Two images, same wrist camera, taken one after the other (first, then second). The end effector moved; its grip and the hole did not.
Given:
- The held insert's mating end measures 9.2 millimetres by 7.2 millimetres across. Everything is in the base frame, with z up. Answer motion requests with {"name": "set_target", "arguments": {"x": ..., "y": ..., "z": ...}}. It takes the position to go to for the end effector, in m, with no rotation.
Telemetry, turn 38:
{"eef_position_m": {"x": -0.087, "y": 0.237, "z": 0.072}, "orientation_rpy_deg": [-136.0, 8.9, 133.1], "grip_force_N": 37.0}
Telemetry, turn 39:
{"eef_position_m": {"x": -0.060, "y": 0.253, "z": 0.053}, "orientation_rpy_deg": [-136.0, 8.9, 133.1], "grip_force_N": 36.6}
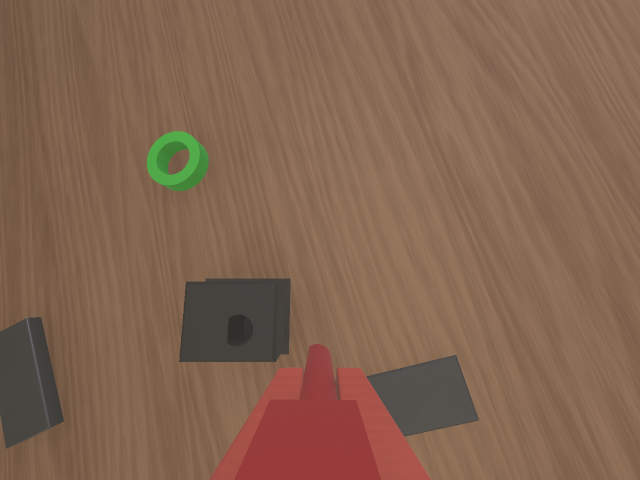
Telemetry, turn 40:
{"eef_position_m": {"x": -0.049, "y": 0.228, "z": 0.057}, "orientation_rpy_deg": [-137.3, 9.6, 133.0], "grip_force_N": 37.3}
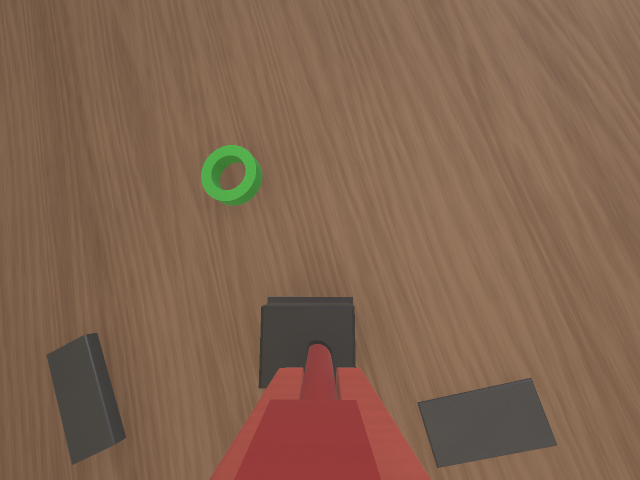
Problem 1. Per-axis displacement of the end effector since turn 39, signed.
{"x": 0.011, "y": -0.025, "z": 0.004}
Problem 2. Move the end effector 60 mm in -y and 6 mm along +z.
{"name": "set_target", "arguments": {"x": -0.049, "y": 0.168, "z": 0.063}}
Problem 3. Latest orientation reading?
[-137.3, 9.6, 133.0]
